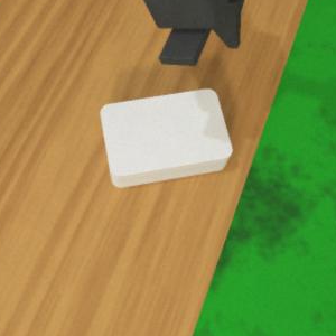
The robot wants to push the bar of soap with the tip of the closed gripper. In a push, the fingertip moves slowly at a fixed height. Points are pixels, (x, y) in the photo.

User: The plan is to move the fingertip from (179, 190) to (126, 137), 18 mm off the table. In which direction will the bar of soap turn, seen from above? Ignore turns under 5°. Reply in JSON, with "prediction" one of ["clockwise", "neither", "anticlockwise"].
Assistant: {"prediction": "clockwise"}
